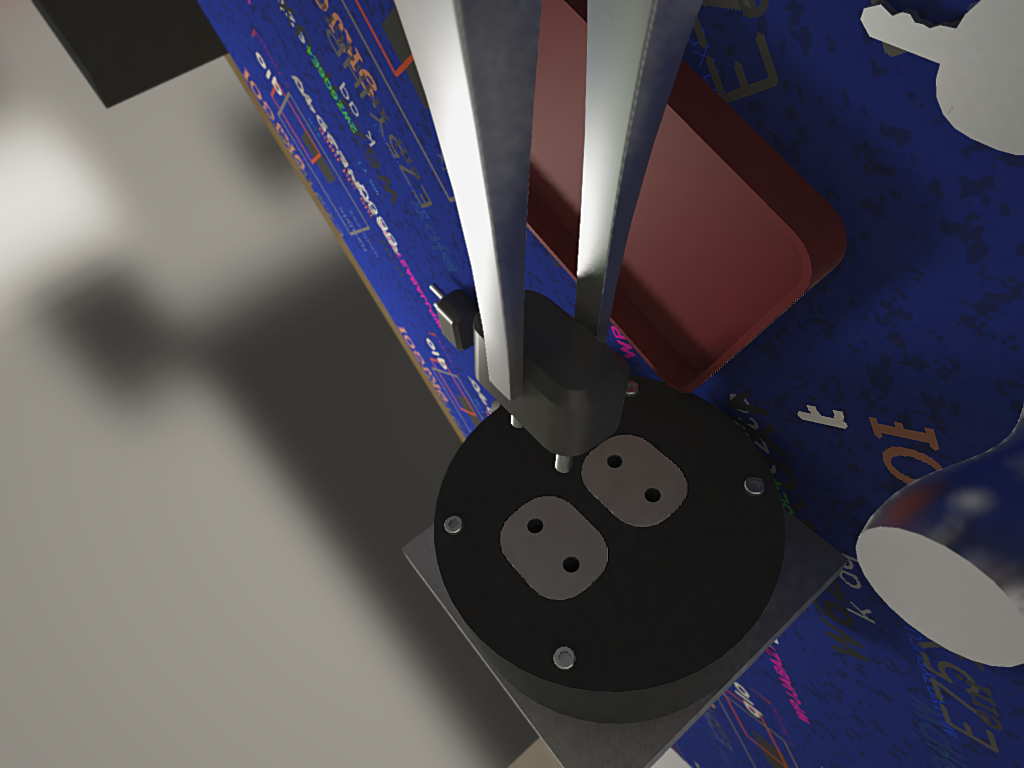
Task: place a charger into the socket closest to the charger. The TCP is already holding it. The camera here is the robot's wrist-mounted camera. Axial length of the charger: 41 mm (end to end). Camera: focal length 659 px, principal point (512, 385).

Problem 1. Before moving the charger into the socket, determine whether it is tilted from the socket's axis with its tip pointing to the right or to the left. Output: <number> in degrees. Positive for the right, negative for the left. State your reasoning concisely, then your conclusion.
Tip at (540, 444)
30 mm back along its center line: (547, 368)
If it were straight, that would be at (526, 376)
The difference has a component of 22.0 px to the right
At about 4.17 px/mm, that's 22.0 / 4.17 = 5.3 mm
Its tail end leans asin(5.3 / 30) = 10° that way, so its tip points to the left
Answer: -10
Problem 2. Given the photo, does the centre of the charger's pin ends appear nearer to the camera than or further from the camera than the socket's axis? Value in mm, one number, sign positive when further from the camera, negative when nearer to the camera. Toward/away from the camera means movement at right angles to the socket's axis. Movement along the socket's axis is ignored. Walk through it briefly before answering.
Tip at (540, 444), socket at (552, 544)
Gap along the axis ≈ 58.7 mm
Pushed straight in, it lands at (559, 536)
Its miss has a component of 6.1 px further from the camera
Scale that way ≈ 2.72 px/mm
Offset = 6.1 / 2.72 = 2.2 mm
Answer: 2.2
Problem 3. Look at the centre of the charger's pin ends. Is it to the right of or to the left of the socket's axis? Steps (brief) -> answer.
Tip at (540, 444), socket at (552, 544)
Gap along the axis ≈ 58.7 mm
Pushed straight in, it lands at (559, 536)
Its miss has a component of 8.6 px to the right
Scale that way ≈ 2.92 px/mm
Offset = 8.6 / 2.92 = 2.9 mm
Answer: Right
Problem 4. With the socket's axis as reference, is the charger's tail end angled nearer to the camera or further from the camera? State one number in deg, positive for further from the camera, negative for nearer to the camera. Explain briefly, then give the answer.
If it were straight, the charger would be seen about 33° from end-on
It's seen about 37° from end-on
Its tail end leans 37 - 33 = 4° further from the camera, so its tip points nearer to the camera
Answer: 4
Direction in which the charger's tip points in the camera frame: [-0.02, 0.68, 0.74]
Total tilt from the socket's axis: 11°
